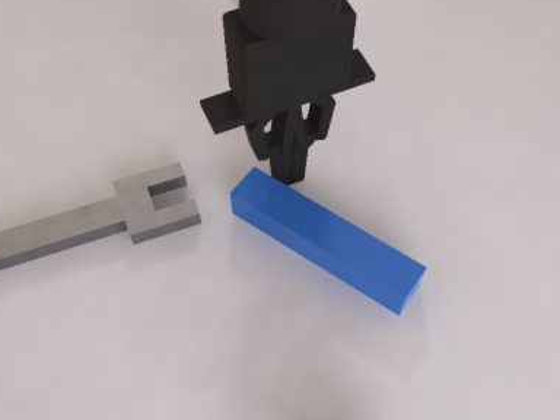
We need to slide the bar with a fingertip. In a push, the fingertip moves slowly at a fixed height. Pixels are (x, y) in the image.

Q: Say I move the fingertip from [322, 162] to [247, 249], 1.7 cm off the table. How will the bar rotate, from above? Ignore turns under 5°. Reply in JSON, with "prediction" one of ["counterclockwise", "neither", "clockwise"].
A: {"prediction": "counterclockwise"}
